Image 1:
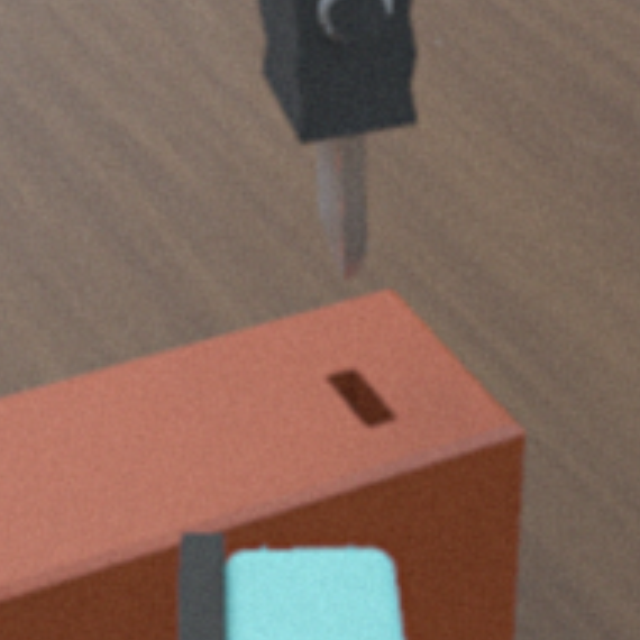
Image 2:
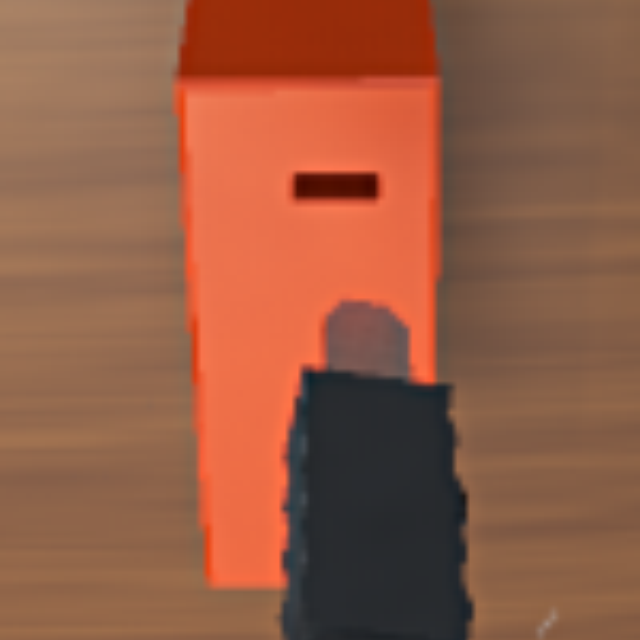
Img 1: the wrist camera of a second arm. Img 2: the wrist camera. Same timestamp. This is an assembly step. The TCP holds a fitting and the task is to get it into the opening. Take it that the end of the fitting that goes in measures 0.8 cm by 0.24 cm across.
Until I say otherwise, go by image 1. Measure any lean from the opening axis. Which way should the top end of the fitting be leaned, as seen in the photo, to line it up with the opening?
Right
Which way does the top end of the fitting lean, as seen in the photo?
Left
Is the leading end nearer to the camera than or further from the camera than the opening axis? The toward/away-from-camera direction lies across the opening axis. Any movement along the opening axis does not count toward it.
Nearer
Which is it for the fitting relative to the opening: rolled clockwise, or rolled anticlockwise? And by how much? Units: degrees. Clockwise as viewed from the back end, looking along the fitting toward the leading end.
11 deg clockwise
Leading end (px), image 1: (344, 266)
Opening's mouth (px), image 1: (360, 397)
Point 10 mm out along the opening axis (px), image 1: (361, 310)
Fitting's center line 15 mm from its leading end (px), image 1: (338, 121)
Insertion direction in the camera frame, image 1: [0.03, 0.89, 0.46]
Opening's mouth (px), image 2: (335, 187)
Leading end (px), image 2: (363, 306)
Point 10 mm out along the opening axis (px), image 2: (336, 238)
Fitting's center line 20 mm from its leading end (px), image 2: (367, 441)
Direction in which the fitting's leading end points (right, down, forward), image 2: [0.00, -0.50, 0.87]
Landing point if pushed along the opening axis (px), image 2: (359, 213)
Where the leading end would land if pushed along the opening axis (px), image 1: (343, 420)
